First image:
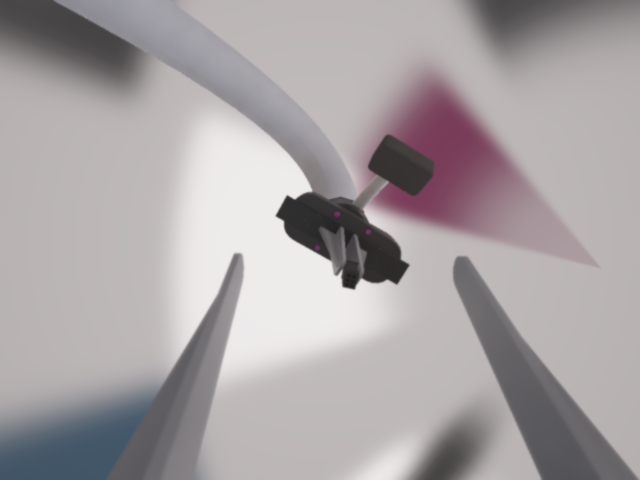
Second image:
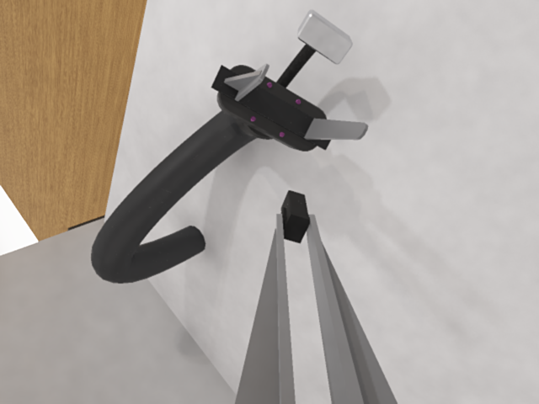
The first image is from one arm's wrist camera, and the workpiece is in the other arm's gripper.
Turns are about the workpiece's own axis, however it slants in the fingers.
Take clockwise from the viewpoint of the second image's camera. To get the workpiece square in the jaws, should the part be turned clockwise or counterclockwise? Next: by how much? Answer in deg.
Counterclockwise, 18°

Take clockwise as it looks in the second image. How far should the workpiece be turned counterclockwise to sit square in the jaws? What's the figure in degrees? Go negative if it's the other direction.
+18
